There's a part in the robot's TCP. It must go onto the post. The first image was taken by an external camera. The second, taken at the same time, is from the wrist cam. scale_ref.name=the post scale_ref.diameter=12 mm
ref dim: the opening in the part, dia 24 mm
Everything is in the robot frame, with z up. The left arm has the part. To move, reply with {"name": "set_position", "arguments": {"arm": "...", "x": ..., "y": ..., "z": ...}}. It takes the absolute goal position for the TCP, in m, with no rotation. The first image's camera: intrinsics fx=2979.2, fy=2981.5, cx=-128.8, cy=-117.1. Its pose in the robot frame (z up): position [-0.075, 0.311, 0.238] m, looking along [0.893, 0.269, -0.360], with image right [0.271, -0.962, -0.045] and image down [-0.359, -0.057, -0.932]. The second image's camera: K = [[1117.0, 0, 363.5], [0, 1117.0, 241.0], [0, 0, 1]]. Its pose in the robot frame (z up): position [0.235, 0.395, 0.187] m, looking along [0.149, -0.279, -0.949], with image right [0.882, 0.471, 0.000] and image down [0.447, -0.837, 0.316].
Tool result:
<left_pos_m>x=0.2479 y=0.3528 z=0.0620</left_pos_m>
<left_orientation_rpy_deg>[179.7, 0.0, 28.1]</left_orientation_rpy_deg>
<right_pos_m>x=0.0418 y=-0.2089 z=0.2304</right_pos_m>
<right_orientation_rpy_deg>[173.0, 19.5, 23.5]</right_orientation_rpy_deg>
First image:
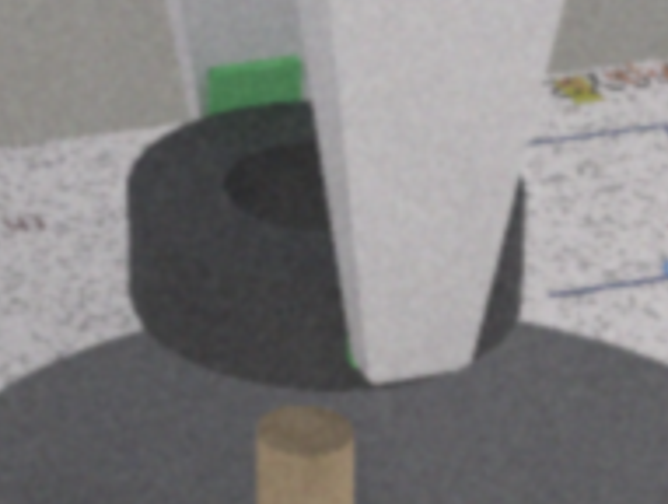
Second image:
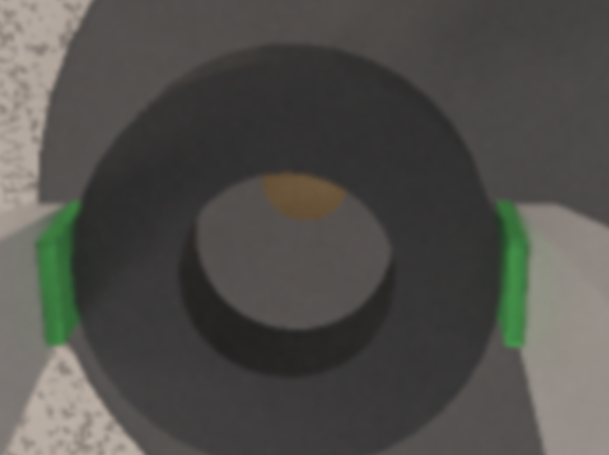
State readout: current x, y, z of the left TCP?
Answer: x=0.2479 y=0.3528 z=0.0620
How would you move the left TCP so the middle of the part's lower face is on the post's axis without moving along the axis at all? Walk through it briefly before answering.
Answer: Now at x=0.2479 y=0.3528 z=0.0620
Move by x=-0.0007 y=0.0020 z=0.0000
x: 0.2479 - 0.0007 = 0.2472
y: 0.3528 + 0.0020 = 0.3548
z: 0.0620 + 0.0000 = 0.0620
Final answer: {"name": "set_position", "arguments": {"arm": "left", "x": 0.2472, "y": 0.3548, "z": 0.0620}}
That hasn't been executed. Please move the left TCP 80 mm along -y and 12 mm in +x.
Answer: {"name": "set_position", "arguments": {"arm": "left", "x": 0.2599, "y": 0.2728, "z": 0.0620}}
